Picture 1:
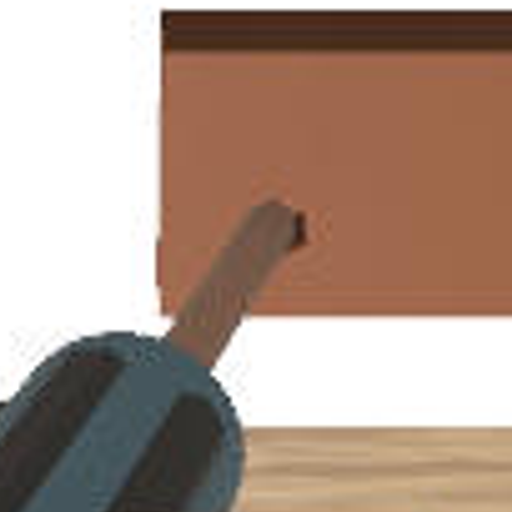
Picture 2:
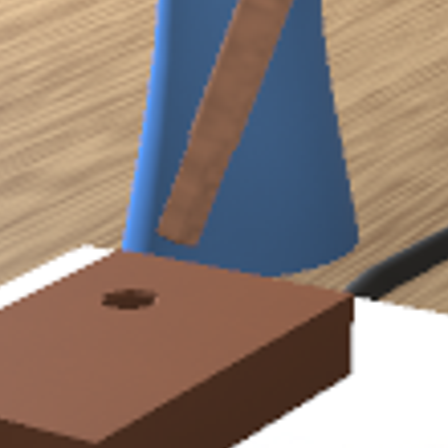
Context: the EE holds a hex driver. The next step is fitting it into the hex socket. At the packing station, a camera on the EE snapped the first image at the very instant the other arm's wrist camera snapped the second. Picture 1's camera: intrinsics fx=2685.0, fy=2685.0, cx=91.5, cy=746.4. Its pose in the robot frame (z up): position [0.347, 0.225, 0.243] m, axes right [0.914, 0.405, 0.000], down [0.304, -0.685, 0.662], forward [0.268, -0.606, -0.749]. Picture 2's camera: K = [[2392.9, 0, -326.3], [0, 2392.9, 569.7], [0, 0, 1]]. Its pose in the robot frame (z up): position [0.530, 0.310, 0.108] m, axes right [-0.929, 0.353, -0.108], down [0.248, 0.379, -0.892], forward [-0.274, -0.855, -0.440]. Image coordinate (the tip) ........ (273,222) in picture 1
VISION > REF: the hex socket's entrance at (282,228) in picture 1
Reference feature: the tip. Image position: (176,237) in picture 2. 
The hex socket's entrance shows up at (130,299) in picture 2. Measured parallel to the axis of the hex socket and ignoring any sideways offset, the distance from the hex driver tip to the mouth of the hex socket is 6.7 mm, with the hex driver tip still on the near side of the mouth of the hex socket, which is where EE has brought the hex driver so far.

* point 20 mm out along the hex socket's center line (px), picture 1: (294,346)
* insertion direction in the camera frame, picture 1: [0.00, -0.66, 0.75]
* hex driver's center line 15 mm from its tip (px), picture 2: (231,91)
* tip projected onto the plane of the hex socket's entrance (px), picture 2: (177,302)
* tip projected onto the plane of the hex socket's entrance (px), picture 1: (269,185)

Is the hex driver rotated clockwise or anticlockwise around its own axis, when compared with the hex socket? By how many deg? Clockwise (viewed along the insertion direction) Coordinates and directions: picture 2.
0°

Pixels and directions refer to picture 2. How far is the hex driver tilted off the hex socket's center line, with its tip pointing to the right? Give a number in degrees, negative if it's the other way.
-20

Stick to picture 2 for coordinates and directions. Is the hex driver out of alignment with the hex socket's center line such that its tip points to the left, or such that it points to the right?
left

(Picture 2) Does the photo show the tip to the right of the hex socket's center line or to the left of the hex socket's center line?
right

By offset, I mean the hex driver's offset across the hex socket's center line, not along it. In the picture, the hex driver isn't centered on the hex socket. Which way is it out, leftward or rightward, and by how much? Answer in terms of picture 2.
Rightward, 5 mm

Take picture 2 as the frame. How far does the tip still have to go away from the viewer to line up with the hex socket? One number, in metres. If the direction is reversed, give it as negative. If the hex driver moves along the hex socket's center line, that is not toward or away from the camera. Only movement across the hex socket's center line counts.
0.001

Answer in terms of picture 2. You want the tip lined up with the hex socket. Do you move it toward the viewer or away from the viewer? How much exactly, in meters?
0.001 m away
